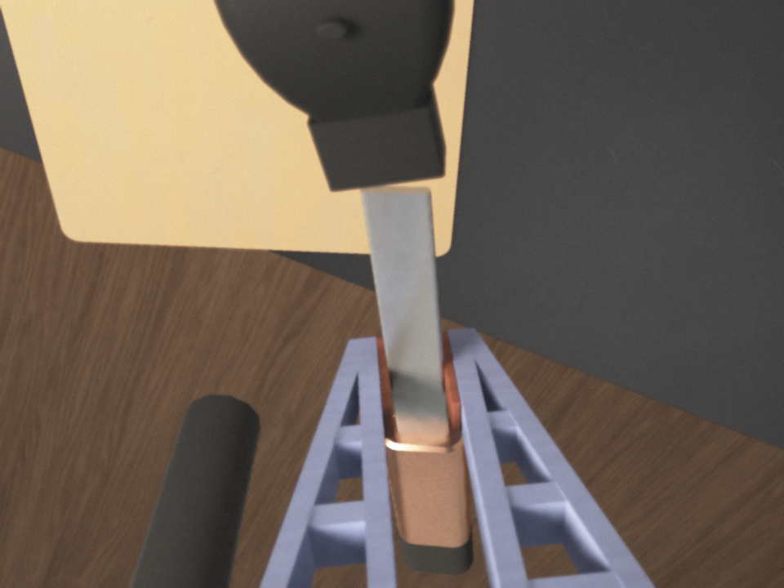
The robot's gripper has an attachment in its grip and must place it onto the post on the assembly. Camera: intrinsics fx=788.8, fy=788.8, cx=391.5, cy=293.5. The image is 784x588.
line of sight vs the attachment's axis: 55 deg
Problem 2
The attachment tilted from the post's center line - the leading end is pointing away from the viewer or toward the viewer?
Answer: toward
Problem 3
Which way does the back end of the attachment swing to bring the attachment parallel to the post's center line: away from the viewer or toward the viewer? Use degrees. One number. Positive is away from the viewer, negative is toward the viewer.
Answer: -2
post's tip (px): (395, 189)
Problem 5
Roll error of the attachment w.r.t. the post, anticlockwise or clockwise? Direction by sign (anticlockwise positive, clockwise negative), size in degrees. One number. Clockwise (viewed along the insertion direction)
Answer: +4
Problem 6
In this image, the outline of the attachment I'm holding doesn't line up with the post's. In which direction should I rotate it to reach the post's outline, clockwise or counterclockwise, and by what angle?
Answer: Clockwise, 4°.
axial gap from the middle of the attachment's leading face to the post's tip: 0.35 cm
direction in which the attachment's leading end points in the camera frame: [0.21, 0.69, 0.69]
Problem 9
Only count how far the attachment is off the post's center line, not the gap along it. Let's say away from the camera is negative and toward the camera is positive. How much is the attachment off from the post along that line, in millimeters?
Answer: +1.2 mm
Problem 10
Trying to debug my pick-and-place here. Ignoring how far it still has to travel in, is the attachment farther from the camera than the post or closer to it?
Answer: Closer
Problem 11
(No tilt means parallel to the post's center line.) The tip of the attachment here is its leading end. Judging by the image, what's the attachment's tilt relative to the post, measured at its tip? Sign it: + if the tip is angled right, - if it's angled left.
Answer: 7°
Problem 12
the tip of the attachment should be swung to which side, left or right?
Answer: left
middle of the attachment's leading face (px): (389, 170)
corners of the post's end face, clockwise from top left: (361, 185), (430, 186), (429, 193), (360, 192)
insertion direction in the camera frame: [0.09, 0.69, 0.72]
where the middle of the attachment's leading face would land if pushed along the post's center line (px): (392, 197)
